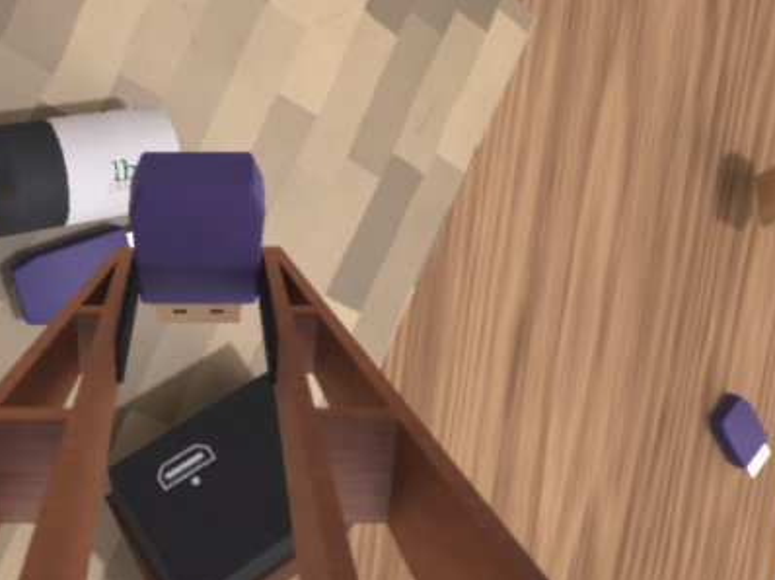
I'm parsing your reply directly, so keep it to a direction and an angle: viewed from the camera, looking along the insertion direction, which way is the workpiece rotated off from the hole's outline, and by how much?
clockwise 33°

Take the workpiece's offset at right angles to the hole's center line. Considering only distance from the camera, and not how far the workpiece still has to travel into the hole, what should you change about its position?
Move it farther from the camera

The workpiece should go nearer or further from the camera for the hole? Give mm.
Further, 1 mm.

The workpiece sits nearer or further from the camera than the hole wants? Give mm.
Nearer, 1 mm.

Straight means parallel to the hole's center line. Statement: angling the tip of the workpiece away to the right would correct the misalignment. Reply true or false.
false

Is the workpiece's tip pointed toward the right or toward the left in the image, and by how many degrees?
Toward the right, 2°

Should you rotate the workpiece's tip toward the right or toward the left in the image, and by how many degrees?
Toward the left, 2°

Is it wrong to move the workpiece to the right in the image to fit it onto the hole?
Yes
